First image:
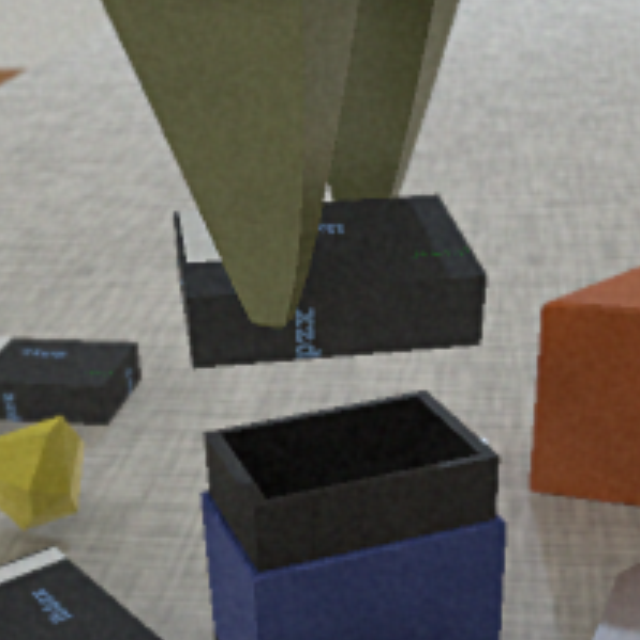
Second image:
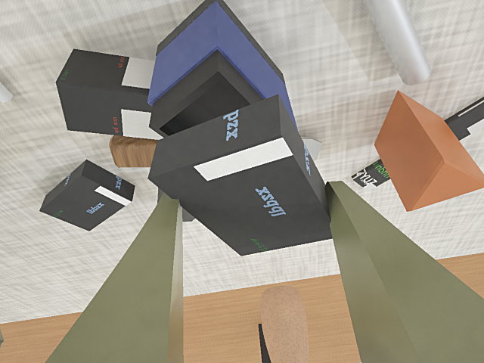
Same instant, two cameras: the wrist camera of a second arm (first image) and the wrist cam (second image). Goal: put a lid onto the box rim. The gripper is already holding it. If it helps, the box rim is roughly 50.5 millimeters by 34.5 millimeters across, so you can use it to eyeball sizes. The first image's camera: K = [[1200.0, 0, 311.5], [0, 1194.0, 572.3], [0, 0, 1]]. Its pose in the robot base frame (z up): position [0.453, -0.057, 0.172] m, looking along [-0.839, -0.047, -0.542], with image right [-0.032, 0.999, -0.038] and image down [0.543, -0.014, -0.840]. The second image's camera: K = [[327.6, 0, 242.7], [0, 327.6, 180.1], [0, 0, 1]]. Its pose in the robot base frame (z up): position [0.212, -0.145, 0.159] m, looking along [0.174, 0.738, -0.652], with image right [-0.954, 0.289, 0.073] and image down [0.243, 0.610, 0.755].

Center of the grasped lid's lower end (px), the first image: (322, 310)
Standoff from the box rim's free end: 24 mm
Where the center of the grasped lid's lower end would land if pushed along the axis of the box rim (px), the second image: (249, 126)

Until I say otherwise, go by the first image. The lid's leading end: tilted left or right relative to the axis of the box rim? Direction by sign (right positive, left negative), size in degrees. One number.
-2

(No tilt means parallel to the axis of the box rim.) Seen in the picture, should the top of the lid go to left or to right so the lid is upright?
left

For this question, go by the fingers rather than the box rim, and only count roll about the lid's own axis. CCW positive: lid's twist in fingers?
+29°

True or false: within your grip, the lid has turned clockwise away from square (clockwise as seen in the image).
False
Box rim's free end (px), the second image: (228, 141)
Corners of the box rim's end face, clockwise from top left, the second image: (148, 127), (218, 71), (299, 153), (235, 189)
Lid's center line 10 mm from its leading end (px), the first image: (322, 263)

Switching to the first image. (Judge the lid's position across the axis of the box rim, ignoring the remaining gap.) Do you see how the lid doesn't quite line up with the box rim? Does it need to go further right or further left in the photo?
It needs to go further right.
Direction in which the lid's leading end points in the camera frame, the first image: [0.01, 0.77, 0.63]
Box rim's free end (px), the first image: (347, 443)
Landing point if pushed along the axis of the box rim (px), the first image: (326, 422)

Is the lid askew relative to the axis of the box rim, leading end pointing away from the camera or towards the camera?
Away

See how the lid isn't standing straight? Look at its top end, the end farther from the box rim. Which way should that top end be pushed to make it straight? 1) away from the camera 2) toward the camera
1

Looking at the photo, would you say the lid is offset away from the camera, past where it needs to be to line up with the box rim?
Yes

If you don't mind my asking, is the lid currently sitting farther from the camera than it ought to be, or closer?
farther
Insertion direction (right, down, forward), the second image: [-0.07, -0.75, 0.65]
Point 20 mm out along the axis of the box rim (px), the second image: (231, 179)

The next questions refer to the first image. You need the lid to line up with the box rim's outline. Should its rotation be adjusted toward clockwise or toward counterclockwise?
It should be adjusted toward counterclockwise.

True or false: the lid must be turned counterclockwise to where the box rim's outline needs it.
True
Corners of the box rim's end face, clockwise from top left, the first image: (203, 432), (425, 389), (499, 455), (253, 507)
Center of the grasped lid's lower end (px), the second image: (255, 174)
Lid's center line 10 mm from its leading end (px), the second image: (255, 199)

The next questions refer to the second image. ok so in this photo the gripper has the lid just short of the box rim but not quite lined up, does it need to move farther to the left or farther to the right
farther to the left

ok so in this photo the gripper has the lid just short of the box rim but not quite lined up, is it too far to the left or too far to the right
too far to the right
